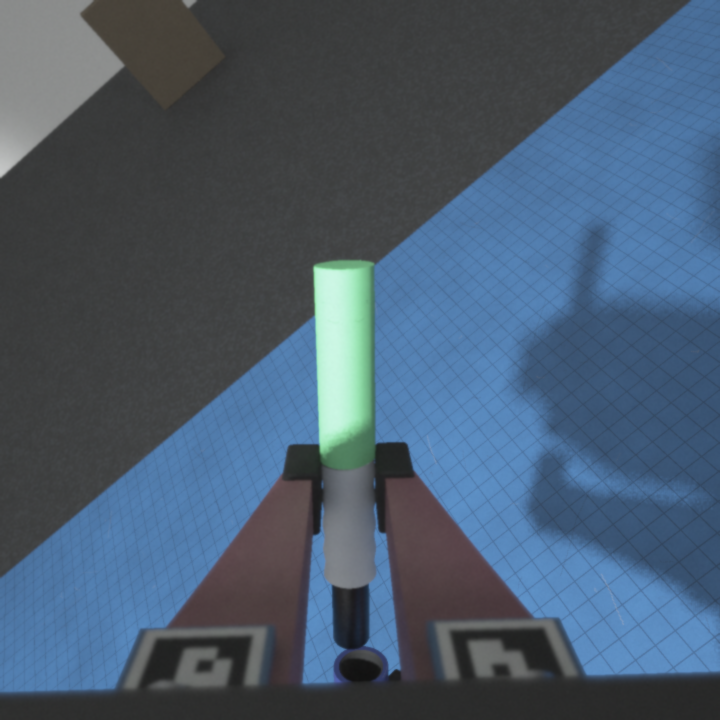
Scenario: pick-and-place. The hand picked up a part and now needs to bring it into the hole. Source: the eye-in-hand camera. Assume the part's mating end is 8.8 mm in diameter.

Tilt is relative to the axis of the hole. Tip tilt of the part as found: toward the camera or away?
As found, the tip is tilted 2° toward the camera.

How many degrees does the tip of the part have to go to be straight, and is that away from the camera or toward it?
2°, away from the camera

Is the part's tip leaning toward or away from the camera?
It's leaning toward the camera.

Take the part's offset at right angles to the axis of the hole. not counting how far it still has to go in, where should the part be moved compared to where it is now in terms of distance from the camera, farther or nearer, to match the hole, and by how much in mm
nearer, 1.4 mm

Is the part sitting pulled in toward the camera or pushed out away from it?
Pushed out away from the camera, 1.4 mm.

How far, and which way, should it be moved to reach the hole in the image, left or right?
2.2 mm right

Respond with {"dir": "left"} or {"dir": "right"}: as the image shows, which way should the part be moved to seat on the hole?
{"dir": "right"}

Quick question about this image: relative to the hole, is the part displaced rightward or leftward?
It's displaced leftward.
